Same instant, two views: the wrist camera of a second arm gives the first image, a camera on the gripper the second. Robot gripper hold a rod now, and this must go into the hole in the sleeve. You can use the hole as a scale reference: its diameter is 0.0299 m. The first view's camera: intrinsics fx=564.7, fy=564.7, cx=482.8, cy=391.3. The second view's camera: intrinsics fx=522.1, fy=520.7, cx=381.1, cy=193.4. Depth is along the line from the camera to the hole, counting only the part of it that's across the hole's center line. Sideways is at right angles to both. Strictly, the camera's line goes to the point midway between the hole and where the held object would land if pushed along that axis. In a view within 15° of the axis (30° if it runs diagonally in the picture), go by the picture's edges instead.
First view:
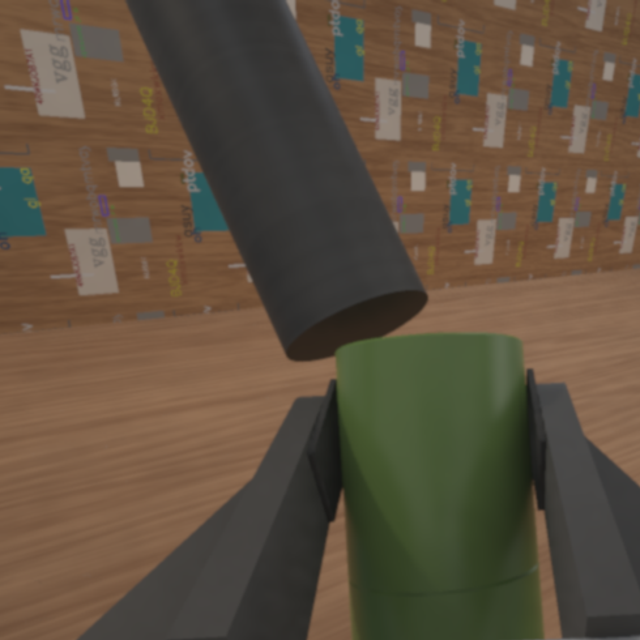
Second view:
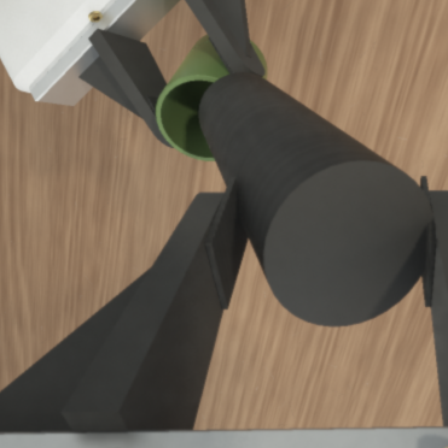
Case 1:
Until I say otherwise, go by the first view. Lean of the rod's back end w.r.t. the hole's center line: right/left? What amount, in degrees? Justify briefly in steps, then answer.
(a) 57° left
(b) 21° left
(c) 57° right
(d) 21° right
Tip at [359, 327]
50 mm back along its center line: [254, 102]
If it were straight, that would be at [344, 73]
The difference has a component of 95.1 px left
At about 5.28 px/mm, that's 95.1 / 5.28 = 18.0 mm
Its back end leans asin(18.0 / 50) = 21° that way, so its tip points right
Answer: b
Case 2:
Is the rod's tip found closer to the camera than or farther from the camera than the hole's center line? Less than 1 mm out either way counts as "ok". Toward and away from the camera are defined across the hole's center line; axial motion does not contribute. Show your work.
The first view: tip at [359, 327], hole at [430, 347]
The second view: tip at [243, 115], hole at [205, 120]
Let g be the gap along the axis, d the offset away from the first view's camera, and s the offset to the right in the first view
s ≈ -12.6 mm
In the first view it looks 4.5 mm out along the axis: 0.99 g - 0.13 d - 0.01 s = 4.5
In the second view it looks 10.4 mm across the axis (right is positive): 0.98 d - 0.21 s = 10.4
Solving: g = 5.5 mm, d = 7.9 mm
Answer: farther
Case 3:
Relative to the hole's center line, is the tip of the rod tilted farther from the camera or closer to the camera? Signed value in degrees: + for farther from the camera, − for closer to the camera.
-6
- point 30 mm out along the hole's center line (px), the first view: [419, 183]
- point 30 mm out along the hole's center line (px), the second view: [186, 163]
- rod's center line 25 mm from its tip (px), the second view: [257, 131]
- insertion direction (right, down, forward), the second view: [-0.09, -0.55, 0.83]
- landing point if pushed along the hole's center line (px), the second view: [245, 109]
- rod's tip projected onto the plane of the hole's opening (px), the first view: [361, 356]
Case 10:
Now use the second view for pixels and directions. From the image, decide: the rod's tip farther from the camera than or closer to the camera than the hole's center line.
closer
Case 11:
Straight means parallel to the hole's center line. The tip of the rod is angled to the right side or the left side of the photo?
It is angled to the left side.
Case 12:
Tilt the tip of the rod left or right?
Right
